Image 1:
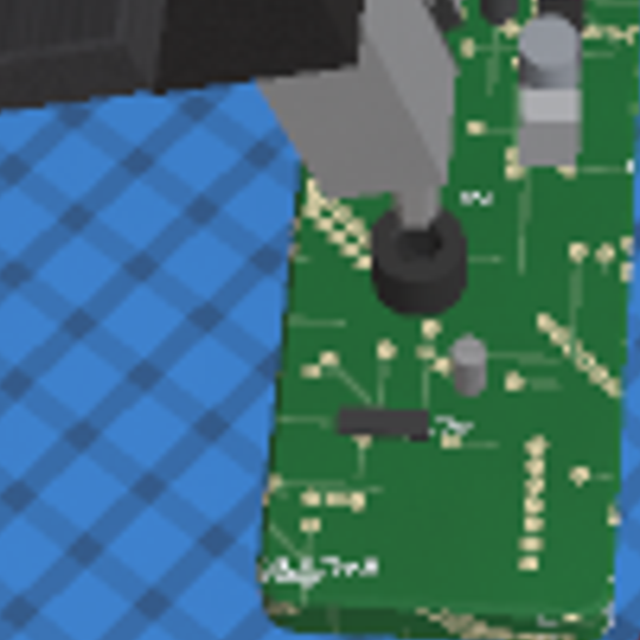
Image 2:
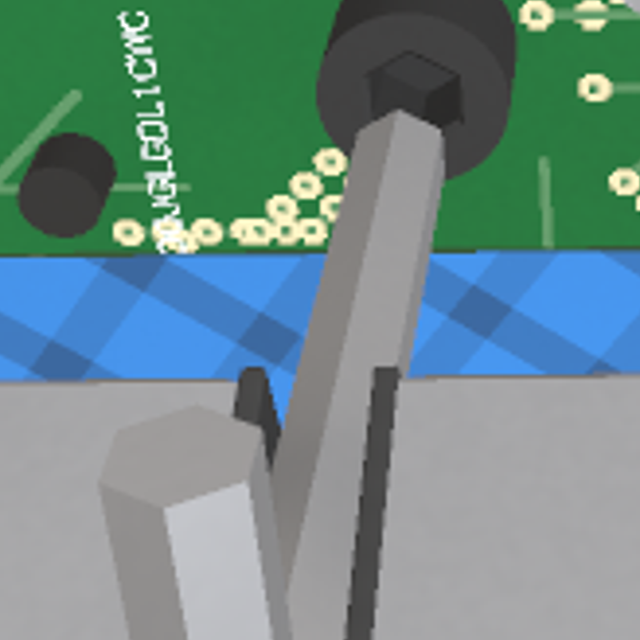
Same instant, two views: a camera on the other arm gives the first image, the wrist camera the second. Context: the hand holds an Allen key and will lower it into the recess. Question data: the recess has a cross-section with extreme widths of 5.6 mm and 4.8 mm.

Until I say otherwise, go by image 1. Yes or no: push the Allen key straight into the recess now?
Yes. It's lined up and straight, so slide it straight in.
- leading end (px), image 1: (416,211)
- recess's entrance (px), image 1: (417,240)
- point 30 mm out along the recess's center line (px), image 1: (407,65)
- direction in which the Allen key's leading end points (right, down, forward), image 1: [-0.03, 0.35, 0.94]
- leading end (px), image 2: (402,148)
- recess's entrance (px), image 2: (412,100)
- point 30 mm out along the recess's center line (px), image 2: (343,426)
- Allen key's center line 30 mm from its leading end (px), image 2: (325,503)
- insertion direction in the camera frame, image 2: [-0.01, -0.54, 0.84]
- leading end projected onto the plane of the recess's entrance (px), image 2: (412,100)
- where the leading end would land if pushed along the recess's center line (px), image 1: (417,240)
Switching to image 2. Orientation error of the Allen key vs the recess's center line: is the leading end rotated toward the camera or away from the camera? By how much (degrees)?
0 degrees
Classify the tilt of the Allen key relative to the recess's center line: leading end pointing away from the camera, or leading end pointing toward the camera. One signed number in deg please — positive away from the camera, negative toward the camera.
0
